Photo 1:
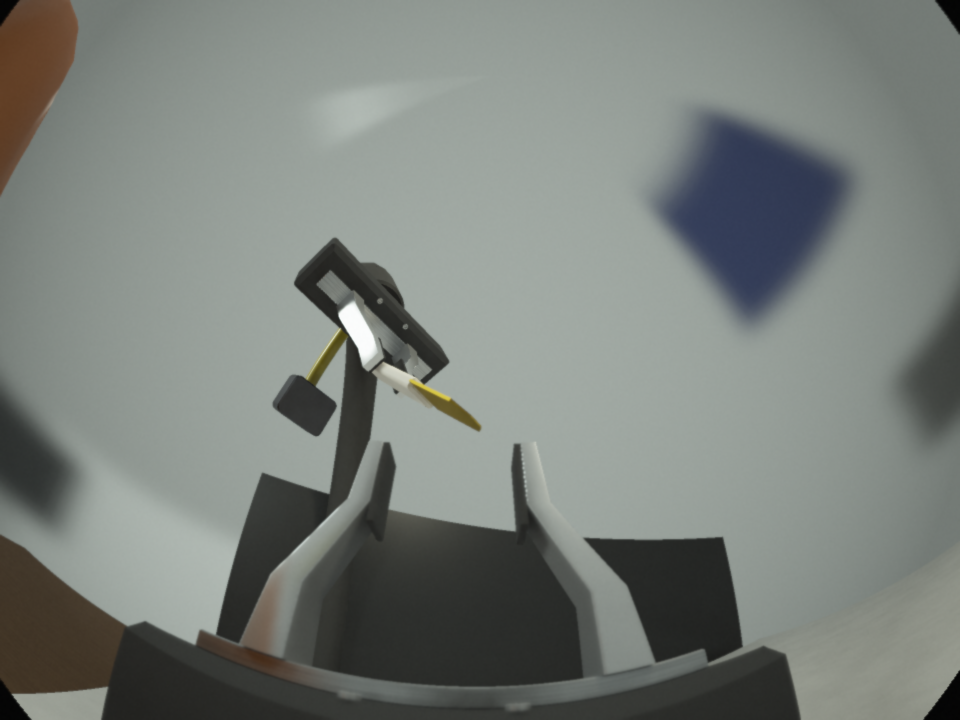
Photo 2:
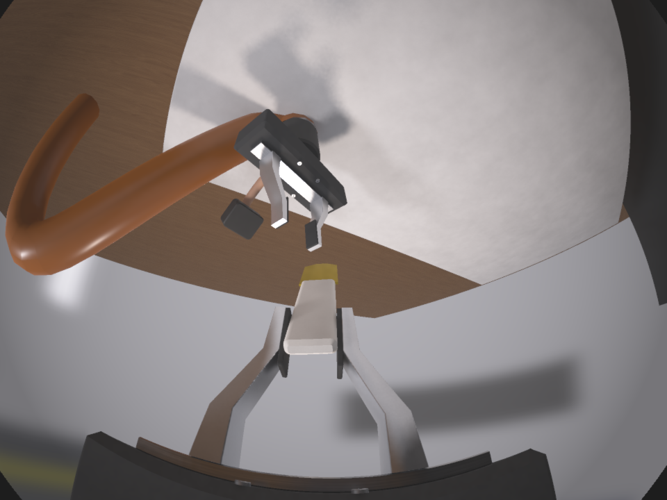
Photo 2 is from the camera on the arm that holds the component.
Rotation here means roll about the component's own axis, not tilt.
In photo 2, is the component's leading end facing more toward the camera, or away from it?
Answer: away
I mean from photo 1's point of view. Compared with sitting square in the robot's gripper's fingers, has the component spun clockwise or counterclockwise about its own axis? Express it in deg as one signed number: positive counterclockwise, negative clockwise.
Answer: -4
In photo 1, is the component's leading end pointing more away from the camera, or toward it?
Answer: toward
